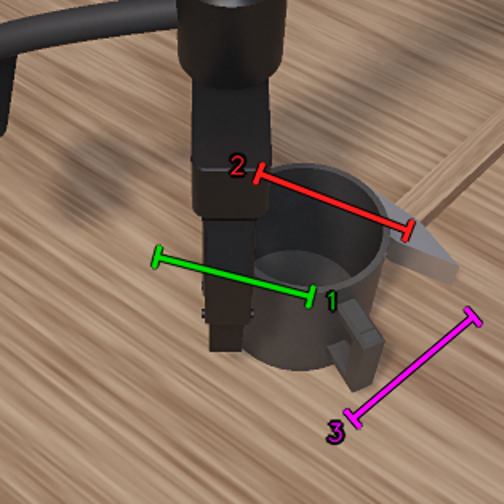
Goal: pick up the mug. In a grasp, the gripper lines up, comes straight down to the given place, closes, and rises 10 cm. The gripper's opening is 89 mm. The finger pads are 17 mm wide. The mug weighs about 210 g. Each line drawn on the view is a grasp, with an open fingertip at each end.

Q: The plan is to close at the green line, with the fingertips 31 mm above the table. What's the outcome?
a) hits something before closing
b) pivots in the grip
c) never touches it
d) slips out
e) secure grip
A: e
